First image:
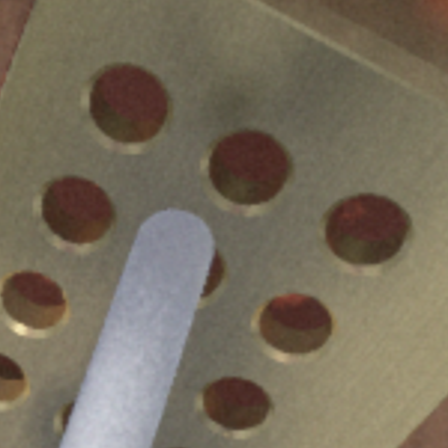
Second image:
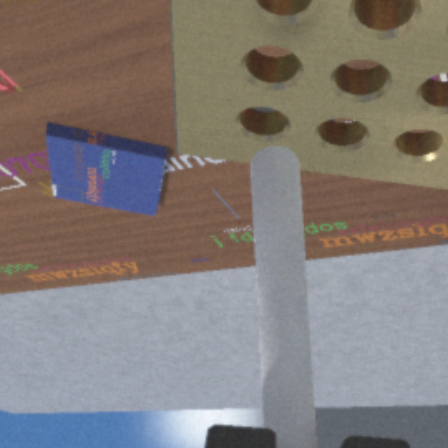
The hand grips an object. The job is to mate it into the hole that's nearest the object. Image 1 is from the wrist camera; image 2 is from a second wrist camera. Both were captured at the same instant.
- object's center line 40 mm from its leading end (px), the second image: (287, 386)
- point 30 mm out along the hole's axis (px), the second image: (257, 241)
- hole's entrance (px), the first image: (246, 173)
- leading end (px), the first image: (177, 238)
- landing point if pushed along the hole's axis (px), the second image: (280, 88)
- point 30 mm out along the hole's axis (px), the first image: (185, 342)
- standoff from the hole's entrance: 13.2 mm

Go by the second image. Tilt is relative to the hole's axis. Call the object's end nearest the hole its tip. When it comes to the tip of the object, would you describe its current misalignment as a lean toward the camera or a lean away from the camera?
Away

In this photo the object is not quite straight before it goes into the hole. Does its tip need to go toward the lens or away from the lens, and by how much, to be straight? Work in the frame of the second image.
Toward the lens, 2.4°
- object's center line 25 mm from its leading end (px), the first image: (116, 415)

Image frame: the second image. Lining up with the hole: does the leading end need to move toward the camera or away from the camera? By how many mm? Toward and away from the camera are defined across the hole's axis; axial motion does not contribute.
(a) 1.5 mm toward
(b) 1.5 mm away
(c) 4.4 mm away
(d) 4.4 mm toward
d

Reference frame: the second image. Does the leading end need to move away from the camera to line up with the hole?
no
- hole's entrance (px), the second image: (271, 69)
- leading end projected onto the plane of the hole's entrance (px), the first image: (204, 169)
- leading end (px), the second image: (274, 160)

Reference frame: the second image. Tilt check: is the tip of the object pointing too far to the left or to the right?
left

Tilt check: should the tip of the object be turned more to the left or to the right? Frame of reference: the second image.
right
